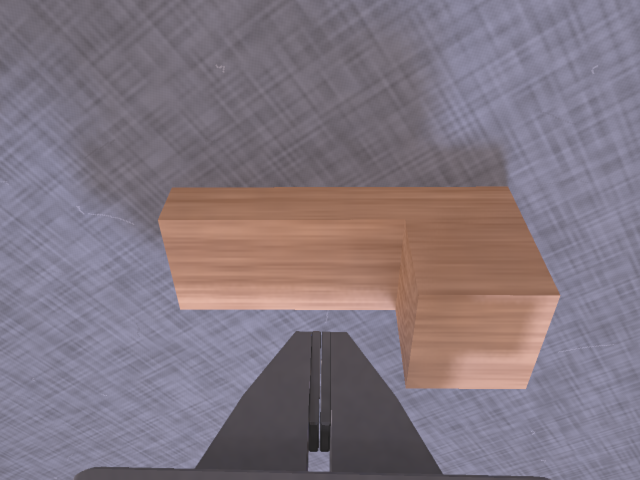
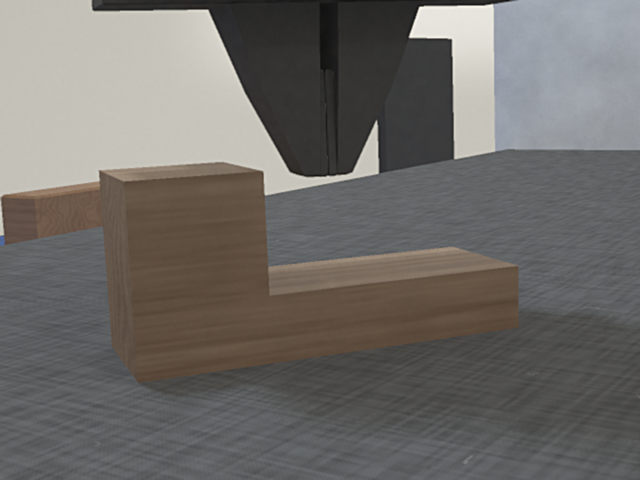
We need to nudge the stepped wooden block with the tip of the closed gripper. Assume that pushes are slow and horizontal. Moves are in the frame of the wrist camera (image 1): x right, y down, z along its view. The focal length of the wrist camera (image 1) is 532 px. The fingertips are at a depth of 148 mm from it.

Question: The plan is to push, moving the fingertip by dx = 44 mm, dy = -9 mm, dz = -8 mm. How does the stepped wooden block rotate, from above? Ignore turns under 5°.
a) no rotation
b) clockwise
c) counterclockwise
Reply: a

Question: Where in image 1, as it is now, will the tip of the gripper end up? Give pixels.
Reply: [487, 316]

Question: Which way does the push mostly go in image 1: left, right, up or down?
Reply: right

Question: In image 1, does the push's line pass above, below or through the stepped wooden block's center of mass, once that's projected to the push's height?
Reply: Through it

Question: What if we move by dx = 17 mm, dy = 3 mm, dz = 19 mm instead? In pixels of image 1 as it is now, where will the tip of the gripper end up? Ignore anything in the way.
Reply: [375, 342]
